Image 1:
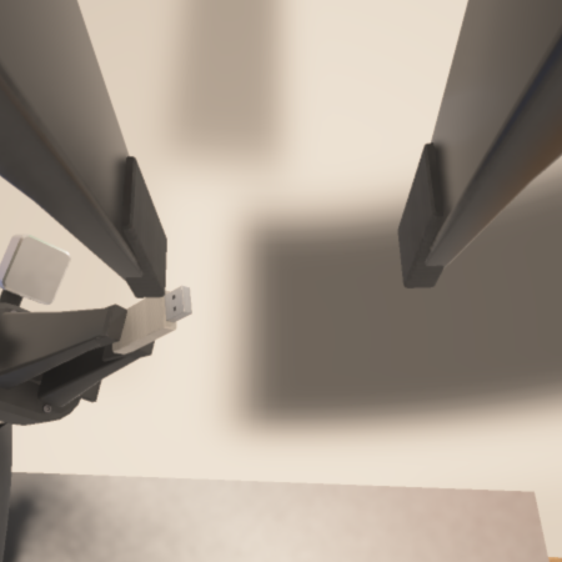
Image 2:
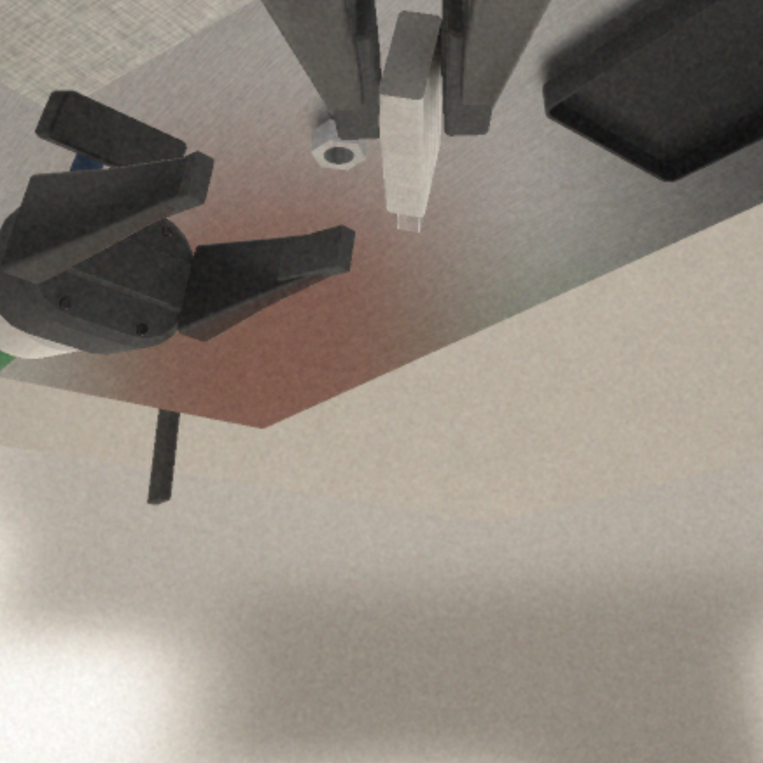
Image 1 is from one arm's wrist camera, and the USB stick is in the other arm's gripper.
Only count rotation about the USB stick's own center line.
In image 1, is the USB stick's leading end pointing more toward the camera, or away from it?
Toward
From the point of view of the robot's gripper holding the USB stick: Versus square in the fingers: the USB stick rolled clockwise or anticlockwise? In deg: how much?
Clockwise, 13 degrees
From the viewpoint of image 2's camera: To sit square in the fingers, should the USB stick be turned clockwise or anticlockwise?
Anticlockwise
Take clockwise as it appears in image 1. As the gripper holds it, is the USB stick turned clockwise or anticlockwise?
Anticlockwise
